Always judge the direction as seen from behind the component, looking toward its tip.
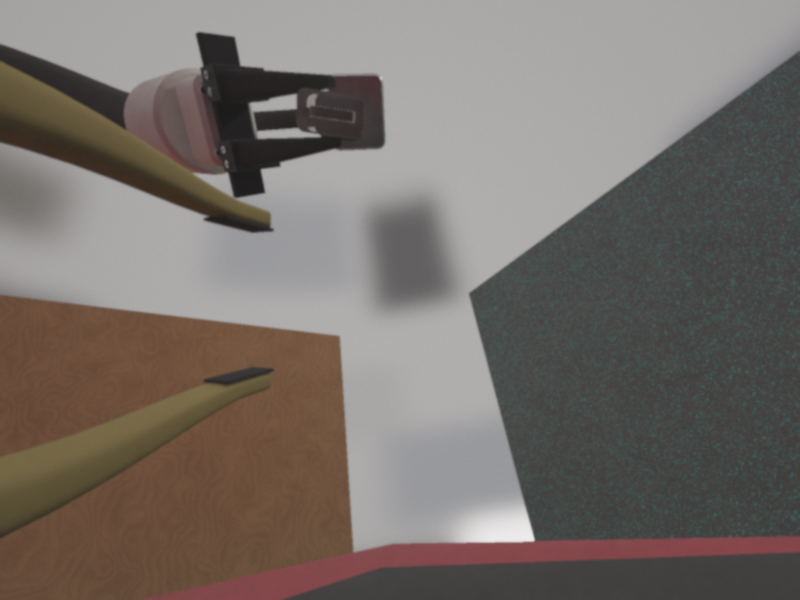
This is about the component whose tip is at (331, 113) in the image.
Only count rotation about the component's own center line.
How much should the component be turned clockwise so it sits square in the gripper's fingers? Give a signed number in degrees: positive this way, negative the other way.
10
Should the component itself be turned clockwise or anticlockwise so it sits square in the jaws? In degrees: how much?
10 degrees clockwise
